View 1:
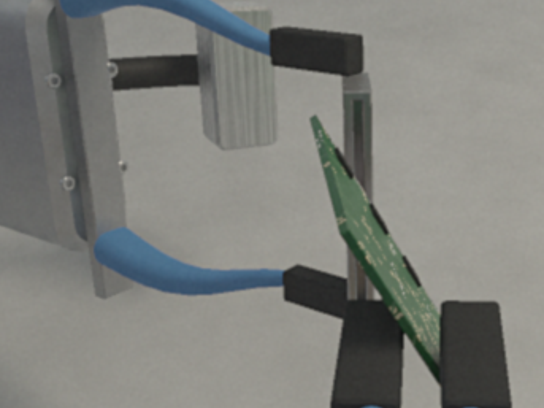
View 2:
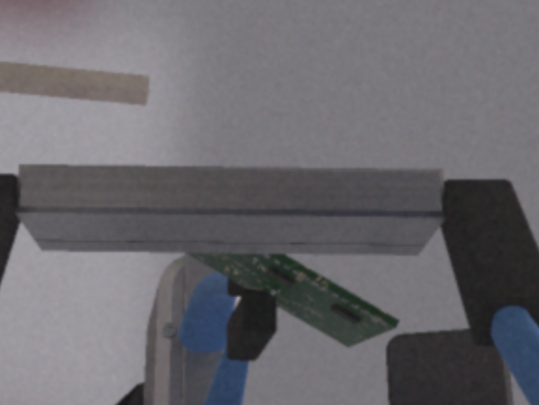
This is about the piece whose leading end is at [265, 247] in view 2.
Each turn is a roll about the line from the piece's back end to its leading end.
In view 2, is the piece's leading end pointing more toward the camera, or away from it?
Toward

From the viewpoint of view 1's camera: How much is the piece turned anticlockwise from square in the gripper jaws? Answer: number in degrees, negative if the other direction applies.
29

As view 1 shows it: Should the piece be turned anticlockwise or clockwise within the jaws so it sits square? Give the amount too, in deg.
29 degrees clockwise

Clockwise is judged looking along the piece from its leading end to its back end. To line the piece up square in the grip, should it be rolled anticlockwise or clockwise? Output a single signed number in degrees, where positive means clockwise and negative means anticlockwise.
-29

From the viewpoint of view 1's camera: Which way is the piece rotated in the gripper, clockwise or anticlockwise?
Anticlockwise
